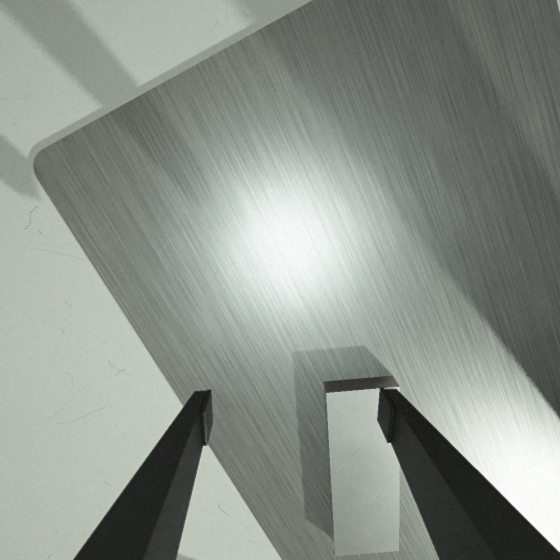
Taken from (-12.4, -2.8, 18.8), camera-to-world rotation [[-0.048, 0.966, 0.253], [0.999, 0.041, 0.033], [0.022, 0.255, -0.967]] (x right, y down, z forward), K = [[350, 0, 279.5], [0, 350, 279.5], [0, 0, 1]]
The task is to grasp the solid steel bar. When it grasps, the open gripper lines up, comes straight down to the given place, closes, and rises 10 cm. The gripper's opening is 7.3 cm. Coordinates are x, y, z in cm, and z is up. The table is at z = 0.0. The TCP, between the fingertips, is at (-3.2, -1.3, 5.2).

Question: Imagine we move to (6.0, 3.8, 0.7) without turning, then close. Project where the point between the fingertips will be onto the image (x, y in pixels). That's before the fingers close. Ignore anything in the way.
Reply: (362, 491)

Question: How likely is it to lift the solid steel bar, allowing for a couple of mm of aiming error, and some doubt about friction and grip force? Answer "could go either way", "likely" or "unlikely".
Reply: likely
